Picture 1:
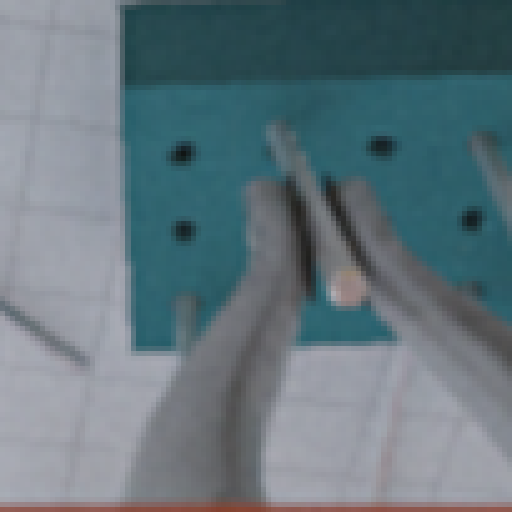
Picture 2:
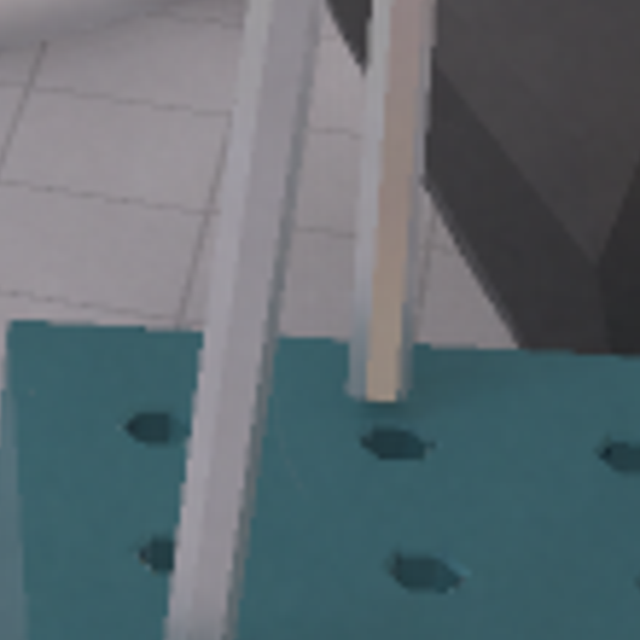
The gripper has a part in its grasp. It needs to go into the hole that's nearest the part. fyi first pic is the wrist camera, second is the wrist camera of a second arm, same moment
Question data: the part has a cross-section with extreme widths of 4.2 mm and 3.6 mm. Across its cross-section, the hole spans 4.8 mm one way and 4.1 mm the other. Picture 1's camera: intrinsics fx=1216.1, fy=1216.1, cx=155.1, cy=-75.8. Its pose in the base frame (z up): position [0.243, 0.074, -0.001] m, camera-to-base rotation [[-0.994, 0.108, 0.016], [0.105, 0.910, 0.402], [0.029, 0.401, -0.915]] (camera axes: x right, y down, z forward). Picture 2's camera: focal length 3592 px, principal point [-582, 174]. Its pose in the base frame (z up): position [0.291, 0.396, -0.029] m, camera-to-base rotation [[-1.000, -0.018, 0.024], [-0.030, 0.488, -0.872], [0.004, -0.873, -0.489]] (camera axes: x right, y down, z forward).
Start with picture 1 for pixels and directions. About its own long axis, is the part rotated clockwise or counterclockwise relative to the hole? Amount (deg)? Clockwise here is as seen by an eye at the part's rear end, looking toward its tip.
Can't tell exactly from this view: probably between 22° clockwise and 13° counterclockwise. A closer look or another angle would help.
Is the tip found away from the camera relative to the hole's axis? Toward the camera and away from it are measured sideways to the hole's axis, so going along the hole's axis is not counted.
no
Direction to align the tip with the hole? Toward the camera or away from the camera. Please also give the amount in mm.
away, 4.1 mm
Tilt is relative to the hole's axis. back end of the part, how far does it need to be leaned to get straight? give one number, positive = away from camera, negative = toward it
+20°
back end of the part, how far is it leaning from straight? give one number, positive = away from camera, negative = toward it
-20°
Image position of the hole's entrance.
[283, 150]
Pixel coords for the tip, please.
[279, 132]
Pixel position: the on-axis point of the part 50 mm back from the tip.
[322, 228]
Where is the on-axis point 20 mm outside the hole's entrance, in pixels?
[300, 229]
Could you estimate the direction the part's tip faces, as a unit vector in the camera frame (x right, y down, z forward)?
[0.00, -0.06, 1.00]
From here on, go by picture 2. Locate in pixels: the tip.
[377, 398]
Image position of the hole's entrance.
[395, 439]
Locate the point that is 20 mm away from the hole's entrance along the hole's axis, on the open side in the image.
[437, 185]
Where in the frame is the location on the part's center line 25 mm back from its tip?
[400, 40]
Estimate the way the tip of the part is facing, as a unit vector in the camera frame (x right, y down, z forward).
[-0.02, 0.99, 0.15]
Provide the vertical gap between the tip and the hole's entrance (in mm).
0.7 mm
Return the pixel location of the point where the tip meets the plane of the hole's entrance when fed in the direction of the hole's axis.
[375, 406]
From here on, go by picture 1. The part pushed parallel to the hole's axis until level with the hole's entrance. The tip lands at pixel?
[278, 129]
